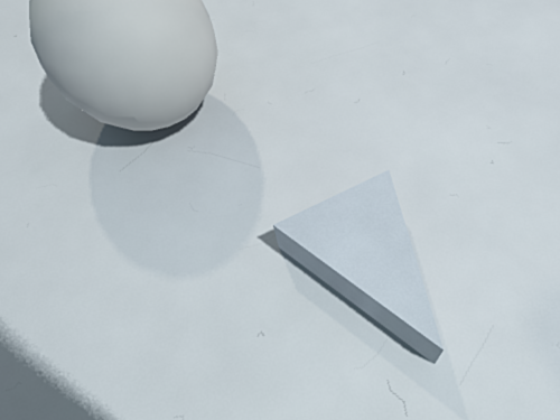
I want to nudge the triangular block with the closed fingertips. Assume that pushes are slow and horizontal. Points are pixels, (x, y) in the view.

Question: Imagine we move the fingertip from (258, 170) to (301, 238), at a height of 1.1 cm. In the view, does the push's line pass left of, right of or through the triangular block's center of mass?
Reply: Left of it

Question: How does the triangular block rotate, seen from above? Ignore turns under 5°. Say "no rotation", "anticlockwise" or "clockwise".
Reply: anticlockwise
